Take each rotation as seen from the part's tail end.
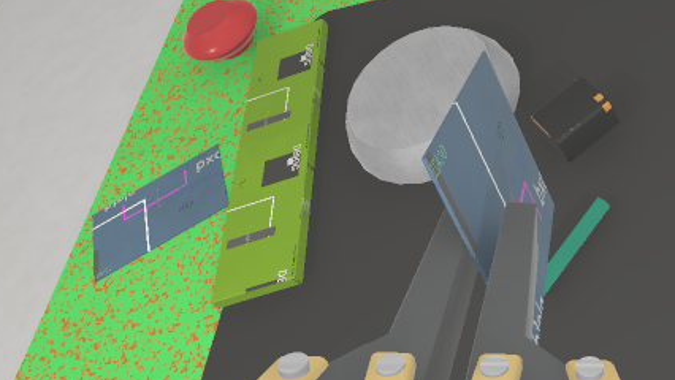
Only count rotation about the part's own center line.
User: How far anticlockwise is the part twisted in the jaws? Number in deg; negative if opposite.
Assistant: 22
